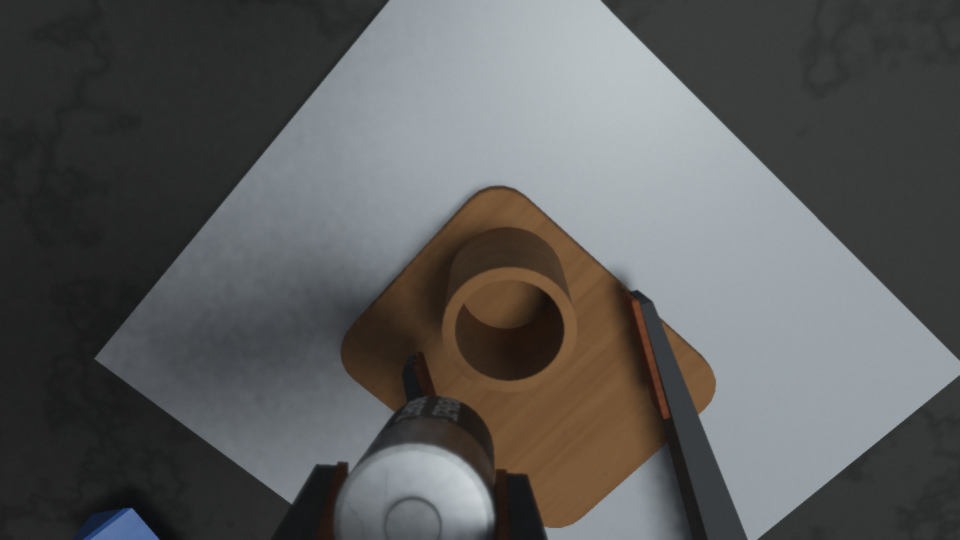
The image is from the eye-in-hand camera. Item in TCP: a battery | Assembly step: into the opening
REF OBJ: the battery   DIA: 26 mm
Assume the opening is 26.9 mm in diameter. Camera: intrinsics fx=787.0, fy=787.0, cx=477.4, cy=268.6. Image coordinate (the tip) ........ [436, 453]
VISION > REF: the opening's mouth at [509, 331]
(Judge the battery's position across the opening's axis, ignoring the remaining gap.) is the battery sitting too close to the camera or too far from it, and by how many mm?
too far from the camera, 19.4 mm
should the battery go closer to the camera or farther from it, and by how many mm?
closer to the camera, 19.4 mm
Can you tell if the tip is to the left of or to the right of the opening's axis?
Left
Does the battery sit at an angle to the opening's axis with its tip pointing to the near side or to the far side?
Far side
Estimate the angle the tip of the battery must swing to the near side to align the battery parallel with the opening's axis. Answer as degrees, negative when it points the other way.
+19.0
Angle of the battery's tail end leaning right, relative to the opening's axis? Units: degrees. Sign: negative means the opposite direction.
-0.9
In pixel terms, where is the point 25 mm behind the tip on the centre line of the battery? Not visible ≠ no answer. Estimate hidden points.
[426, 483]
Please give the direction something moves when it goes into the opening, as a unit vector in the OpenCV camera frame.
[0.01, -0.32, 0.95]
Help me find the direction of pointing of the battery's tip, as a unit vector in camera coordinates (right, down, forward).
[0.02, 0.01, 1.00]
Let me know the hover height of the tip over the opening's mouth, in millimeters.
25.5
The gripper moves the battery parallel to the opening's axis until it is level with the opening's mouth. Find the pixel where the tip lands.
[442, 399]
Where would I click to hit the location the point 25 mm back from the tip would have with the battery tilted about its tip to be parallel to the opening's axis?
[427, 524]
